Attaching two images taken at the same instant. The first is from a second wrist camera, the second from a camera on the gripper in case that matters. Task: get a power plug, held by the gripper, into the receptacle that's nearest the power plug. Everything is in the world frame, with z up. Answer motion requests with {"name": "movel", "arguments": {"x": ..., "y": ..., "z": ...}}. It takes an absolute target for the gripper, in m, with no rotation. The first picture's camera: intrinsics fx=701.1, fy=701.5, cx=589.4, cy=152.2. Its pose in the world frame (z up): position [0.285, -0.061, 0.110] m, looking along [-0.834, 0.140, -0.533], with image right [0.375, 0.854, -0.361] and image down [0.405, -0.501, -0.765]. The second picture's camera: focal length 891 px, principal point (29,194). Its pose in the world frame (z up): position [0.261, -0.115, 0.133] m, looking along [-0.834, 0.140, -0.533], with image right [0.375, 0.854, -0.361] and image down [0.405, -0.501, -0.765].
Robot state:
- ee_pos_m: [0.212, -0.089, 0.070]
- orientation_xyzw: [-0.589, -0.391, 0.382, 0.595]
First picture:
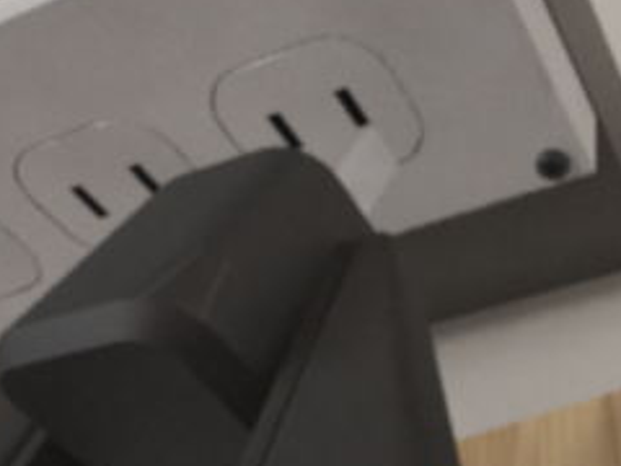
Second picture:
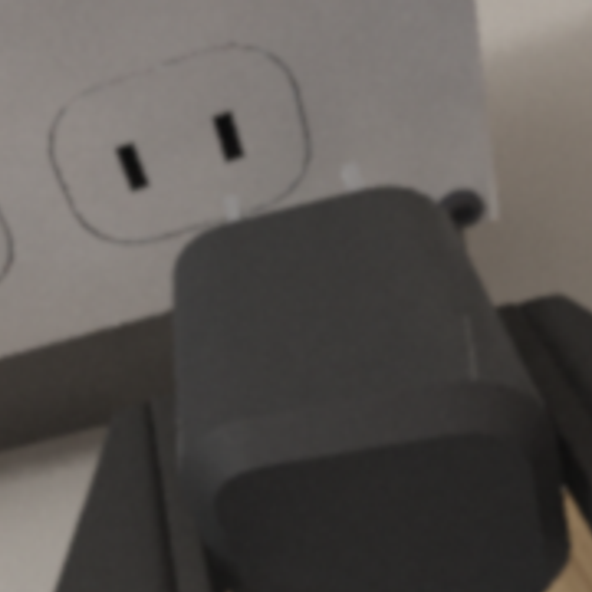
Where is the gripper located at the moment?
[0.212, -0.089, 0.070]
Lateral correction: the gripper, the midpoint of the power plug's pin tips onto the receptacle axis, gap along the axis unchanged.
{"name": "movel", "arguments": {"x": 0.208, "y": -0.099, "z": 0.070}}
